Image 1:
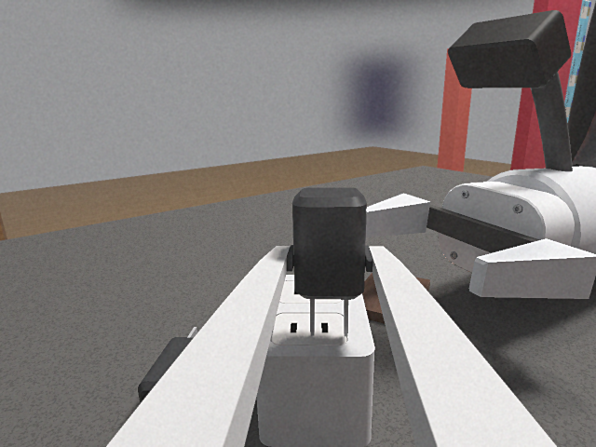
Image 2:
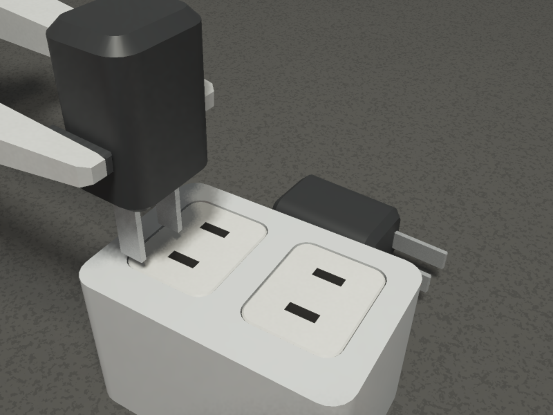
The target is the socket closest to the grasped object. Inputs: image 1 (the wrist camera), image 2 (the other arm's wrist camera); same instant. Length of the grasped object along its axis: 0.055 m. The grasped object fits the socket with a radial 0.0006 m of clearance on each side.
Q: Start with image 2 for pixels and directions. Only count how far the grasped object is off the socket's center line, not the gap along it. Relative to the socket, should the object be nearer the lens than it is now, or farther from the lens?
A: Farther
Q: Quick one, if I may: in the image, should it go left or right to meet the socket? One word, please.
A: right
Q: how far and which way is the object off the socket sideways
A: 10.9 mm left
